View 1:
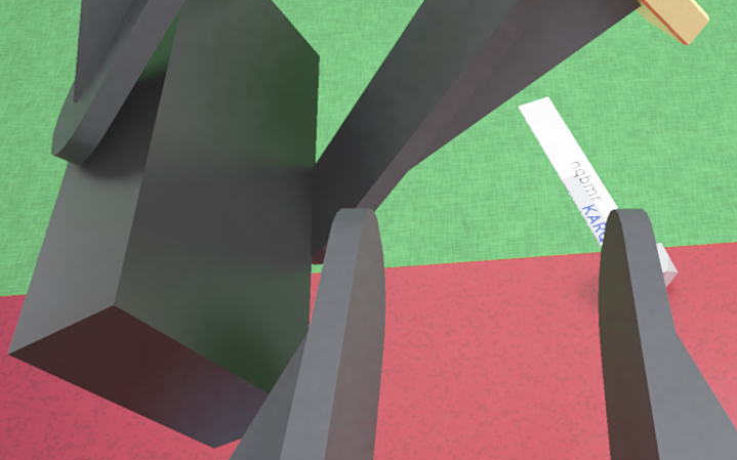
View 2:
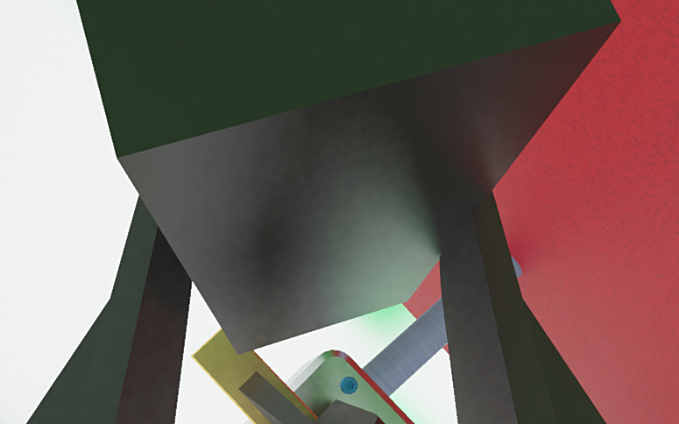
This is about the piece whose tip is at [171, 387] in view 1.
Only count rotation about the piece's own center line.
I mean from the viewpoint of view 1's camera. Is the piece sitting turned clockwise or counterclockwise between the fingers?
clockwise
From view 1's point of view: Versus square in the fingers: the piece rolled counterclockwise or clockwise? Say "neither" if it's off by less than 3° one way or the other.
clockwise
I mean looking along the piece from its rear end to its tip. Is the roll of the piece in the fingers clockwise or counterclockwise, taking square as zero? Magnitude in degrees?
counterclockwise, 18°
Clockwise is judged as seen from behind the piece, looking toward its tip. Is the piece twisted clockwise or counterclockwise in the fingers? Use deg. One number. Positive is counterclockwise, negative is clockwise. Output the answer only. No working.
18
